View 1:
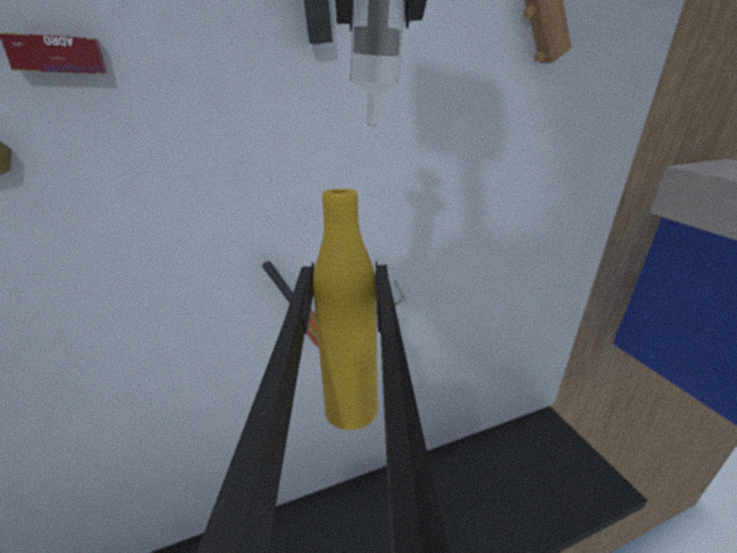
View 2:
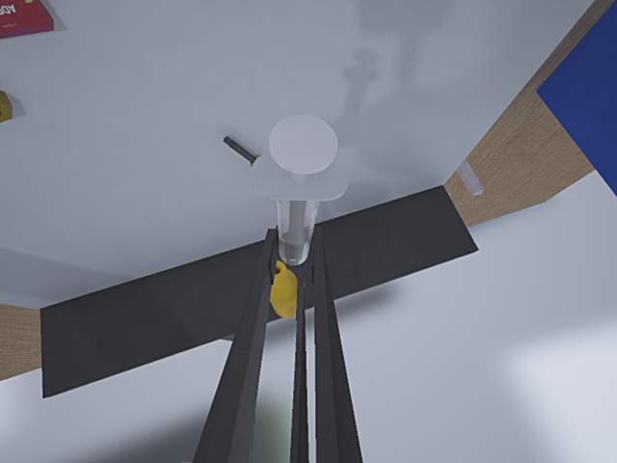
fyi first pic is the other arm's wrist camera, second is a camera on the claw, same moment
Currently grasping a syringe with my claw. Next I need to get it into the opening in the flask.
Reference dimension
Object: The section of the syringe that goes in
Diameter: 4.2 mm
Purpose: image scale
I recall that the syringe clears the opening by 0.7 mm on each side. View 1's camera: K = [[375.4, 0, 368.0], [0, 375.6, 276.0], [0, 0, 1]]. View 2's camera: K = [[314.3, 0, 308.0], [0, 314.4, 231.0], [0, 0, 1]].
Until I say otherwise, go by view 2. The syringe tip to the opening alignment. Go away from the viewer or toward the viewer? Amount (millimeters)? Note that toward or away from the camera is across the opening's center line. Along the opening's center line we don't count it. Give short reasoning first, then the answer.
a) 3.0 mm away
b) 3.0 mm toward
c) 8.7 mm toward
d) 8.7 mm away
View 2: tip at (293, 258), opening at (276, 269)
View 1: tip at (371, 125), opening at (339, 191)
Let g be the gap along the axis, d the offset away from view 2's camera, and s the offset to the right in view 2
s ≈ 10.7 mm
In view 2 it looks 3.0 mm out along the axis: 0.33 g + 0.94 d - 0.08 s = 3.0
In view 1 it looks 19.7 mm out along the axis: 0.98 g + 0.2 d + 0.04 s = 19.7
Solving: g = 20.3 mm, d = -3.0 mm
So: a
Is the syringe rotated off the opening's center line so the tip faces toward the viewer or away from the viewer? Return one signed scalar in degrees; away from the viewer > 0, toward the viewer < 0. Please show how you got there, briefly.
Tip at (293, 258)
50 mm back along its center line: (296, 220)
If it were straight, that would be at (286, 214)
The difference has a component of 7.1 px toward the viewer
At about 2.25 px/mm, that's 7.1 / 2.25 = 3.2 mm
Its rear end leans asin(3.2 / 50) = 4° that way, so its tip points away from the viewer
So: 4
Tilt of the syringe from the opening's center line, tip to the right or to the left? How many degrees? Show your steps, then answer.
Tip at (293, 258)
50 mm back along its center line: (296, 220)
If it were straight, that would be at (286, 214)
The difference has a component of 8.4 px to the right
At about 2.53 px/mm, that's 8.4 / 2.53 = 3.3 mm
Its rear end leans asin(3.3 / 50) = 4° that way, so its tip points to the left
So: 4° left
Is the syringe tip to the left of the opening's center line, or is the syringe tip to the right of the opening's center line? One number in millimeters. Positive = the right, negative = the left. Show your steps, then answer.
Tip at (293, 258), opening at (276, 269)
Gap along the axis ≈ 20.3 mm
Pushed straight in, it lands at (294, 270)
Its miss has a component of 17.9 px to the right
Scale that way ≈ 1.68 px/mm
Offset = 17.9 / 1.68 = 10.7 mm
So: 10.7
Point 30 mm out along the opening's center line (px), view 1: (334, 91)
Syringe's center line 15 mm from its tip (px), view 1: (374, 70)
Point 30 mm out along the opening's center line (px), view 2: (270, 251)
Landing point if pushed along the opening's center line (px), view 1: (372, 190)
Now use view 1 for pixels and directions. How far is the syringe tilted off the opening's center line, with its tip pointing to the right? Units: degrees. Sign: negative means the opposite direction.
-5
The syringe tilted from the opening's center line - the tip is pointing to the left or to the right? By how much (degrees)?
5° left
